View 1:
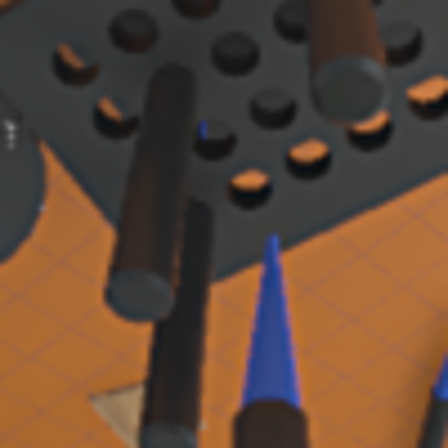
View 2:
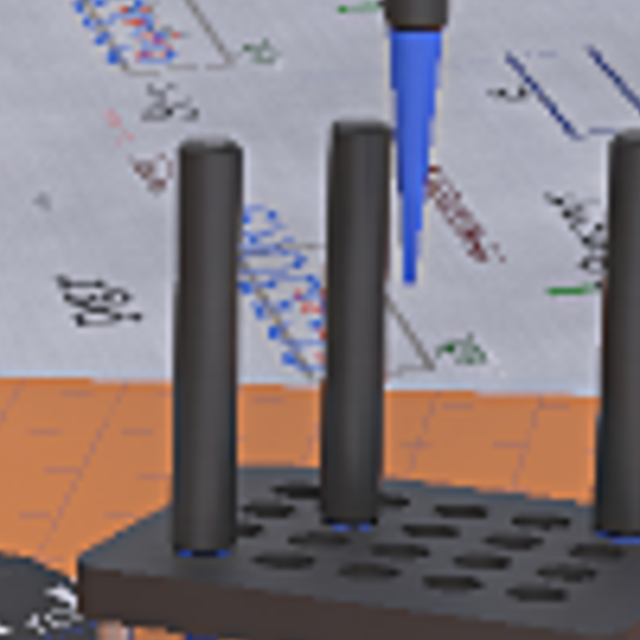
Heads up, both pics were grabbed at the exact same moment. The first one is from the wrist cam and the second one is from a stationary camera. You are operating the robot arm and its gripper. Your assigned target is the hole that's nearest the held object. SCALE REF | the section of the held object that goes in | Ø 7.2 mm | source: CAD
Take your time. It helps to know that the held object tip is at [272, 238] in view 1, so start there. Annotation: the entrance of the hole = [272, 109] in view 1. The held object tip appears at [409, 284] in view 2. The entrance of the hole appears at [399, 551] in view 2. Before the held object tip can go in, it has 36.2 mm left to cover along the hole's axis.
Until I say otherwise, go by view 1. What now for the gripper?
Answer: It's lined up and straight, so guide it straight in.
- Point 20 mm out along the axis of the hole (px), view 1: [272, 175]
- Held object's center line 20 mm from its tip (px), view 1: [271, 337]
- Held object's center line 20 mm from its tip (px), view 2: [413, 133]
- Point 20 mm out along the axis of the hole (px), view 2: [404, 405]
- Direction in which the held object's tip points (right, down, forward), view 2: [-0.03, 0.94, 0.34]
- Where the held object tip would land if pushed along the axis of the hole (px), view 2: [400, 550]
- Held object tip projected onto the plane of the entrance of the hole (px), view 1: [272, 108]
